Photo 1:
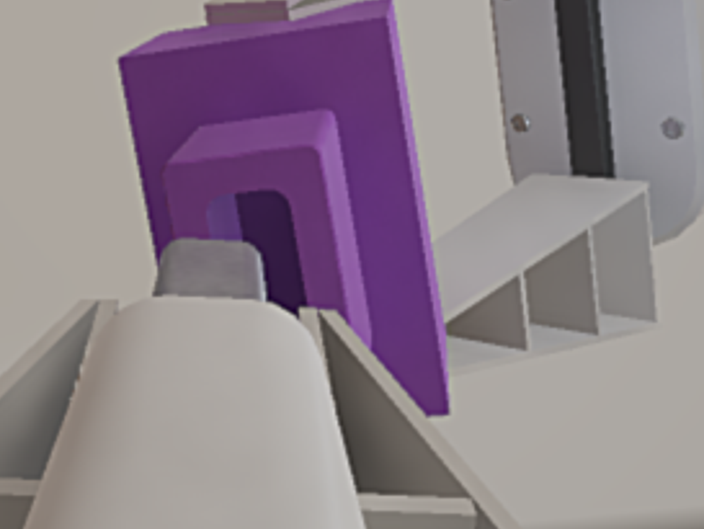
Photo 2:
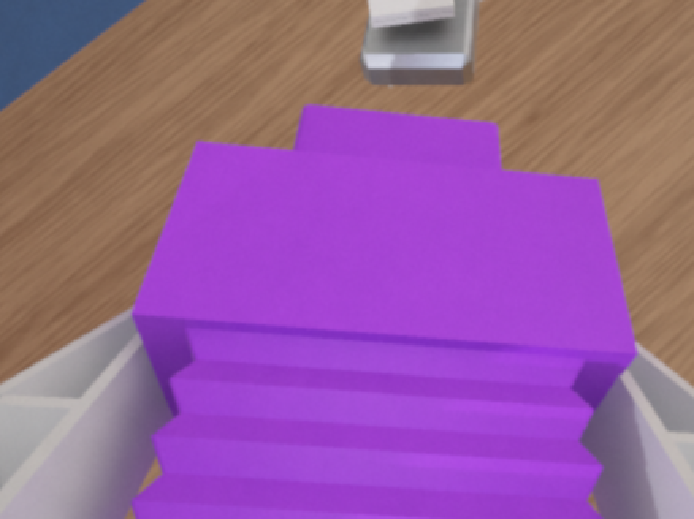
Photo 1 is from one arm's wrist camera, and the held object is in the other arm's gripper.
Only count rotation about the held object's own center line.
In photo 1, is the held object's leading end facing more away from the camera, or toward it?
toward
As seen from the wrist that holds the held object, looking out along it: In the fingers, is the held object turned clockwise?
yes
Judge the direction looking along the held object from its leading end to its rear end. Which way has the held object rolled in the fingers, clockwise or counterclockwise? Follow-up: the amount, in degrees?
counterclockwise, 2.1 degrees
